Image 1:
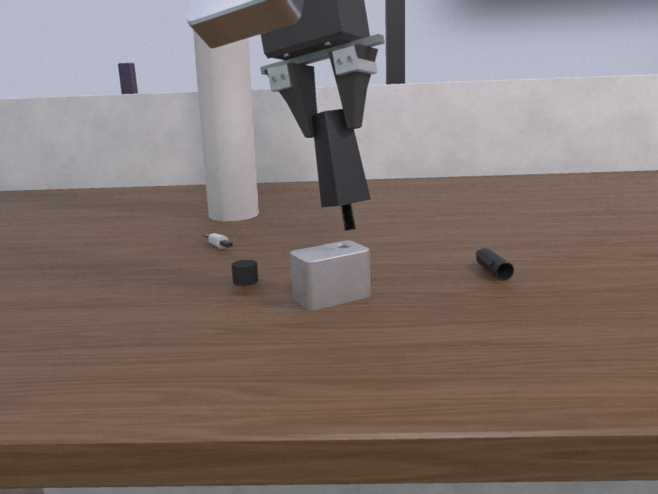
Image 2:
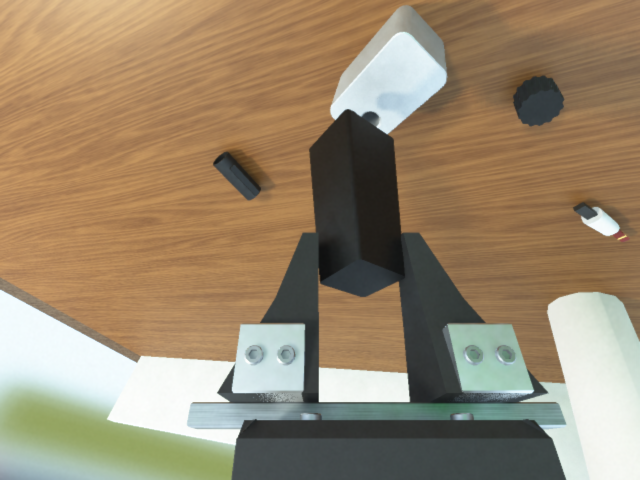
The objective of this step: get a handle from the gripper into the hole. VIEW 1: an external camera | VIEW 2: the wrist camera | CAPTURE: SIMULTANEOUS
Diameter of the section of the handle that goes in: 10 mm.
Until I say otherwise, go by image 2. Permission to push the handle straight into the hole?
No. Tilt the handle's rear end 12° left and 5° towards the camera, pivoting on its tip. Move the handle 11.6 mm right and 9.7 mm away from the camera. Then guide it straight in.
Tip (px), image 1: x=350, y=229
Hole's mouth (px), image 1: x=343, y=245
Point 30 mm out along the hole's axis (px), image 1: x=342, y=209
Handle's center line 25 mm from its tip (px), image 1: x=344, y=197
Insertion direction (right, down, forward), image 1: [0.04, 0.96, 0.28]
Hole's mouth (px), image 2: x=370, y=121
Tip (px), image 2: x=348, y=117
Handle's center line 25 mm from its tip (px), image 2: x=351, y=151
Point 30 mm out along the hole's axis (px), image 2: x=364, y=153
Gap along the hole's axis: 17.0 mm
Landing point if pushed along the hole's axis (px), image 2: x=352, y=101
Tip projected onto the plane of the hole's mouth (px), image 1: x=350, y=250
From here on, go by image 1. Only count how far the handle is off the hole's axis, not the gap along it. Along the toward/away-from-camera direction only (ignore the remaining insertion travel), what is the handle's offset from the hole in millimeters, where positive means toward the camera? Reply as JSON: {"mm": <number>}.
{"mm": 14.1}
